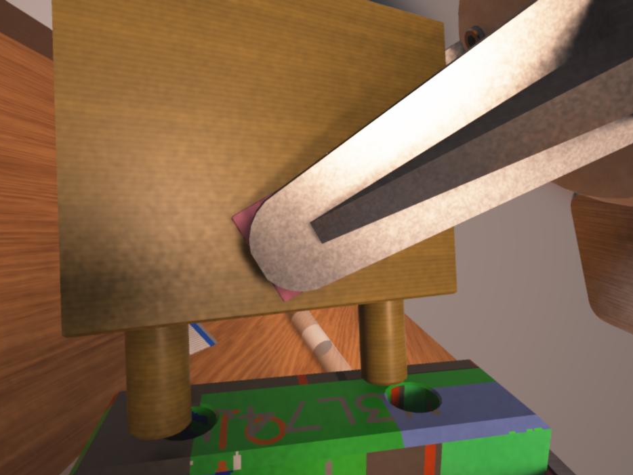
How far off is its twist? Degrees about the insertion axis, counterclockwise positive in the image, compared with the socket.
+16
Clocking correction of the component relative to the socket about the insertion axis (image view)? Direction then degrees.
CW 16 deg
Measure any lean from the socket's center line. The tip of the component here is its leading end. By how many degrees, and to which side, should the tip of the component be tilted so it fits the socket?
2° to the left
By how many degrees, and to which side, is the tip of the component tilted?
2° to the right
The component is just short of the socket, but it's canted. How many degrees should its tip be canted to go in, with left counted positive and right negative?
+2°
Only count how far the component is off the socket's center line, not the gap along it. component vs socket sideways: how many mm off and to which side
2.9 mm, left
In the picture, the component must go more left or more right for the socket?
More right
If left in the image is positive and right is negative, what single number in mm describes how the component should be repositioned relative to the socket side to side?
-2.9 mm
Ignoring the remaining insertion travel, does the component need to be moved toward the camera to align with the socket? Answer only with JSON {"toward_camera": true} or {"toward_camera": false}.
{"toward_camera": false}
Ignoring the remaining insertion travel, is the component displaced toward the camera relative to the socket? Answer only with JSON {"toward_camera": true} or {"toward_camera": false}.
{"toward_camera": true}
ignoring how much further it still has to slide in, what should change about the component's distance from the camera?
make it farther
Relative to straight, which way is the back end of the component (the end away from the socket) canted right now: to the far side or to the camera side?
Far side
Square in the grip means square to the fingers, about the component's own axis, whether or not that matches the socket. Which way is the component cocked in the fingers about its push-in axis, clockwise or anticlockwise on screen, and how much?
anticlockwise, 16°
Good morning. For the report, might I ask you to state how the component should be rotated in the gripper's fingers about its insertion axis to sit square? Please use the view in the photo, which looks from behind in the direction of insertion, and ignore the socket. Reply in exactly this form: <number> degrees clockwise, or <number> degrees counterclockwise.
16 degrees clockwise
